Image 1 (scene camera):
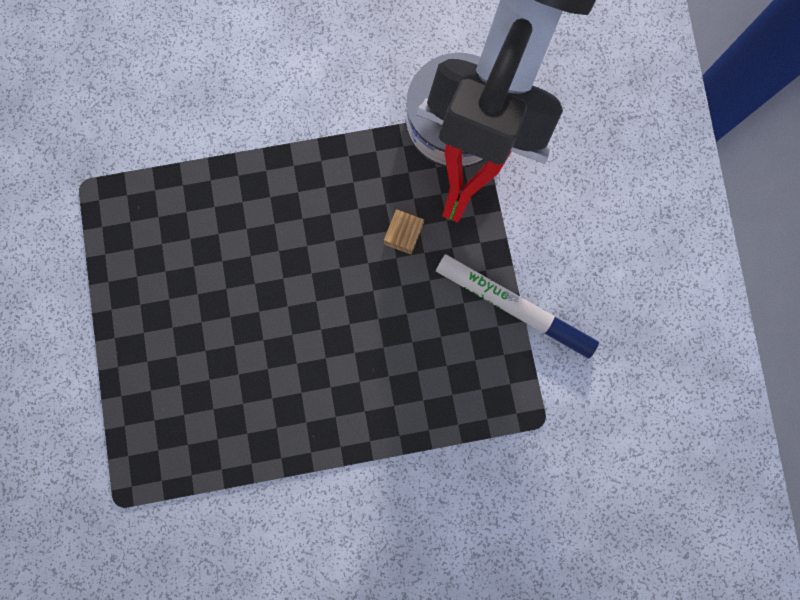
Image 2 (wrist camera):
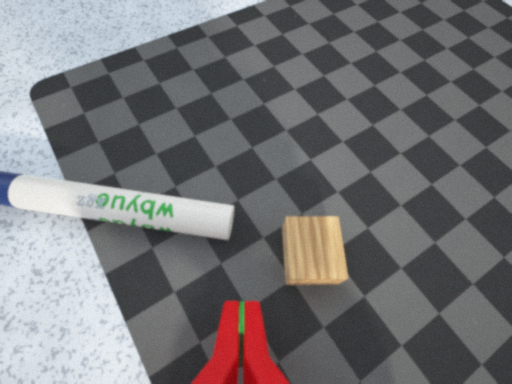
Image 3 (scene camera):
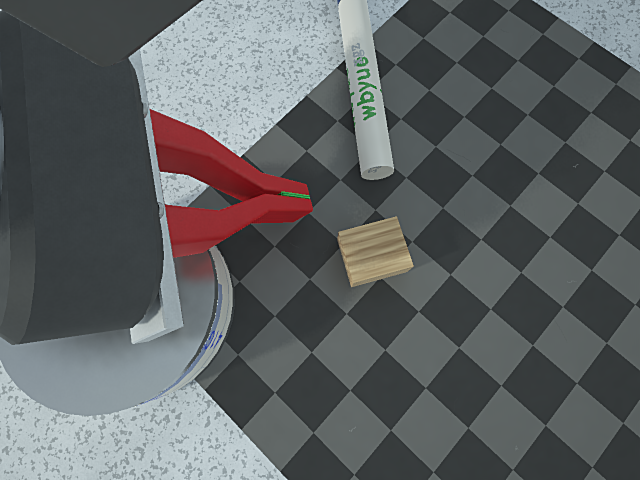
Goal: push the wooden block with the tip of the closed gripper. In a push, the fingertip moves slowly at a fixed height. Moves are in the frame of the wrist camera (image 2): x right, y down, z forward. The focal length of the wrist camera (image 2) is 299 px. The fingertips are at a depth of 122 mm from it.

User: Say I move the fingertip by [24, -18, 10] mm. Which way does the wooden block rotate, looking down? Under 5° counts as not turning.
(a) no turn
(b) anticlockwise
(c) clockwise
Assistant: b

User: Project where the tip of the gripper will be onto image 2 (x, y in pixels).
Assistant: [298, 267]

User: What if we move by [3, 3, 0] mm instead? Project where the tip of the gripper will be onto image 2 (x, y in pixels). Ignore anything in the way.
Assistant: [249, 323]

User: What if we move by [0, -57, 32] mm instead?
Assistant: [244, 180]

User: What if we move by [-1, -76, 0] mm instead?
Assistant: [239, 130]
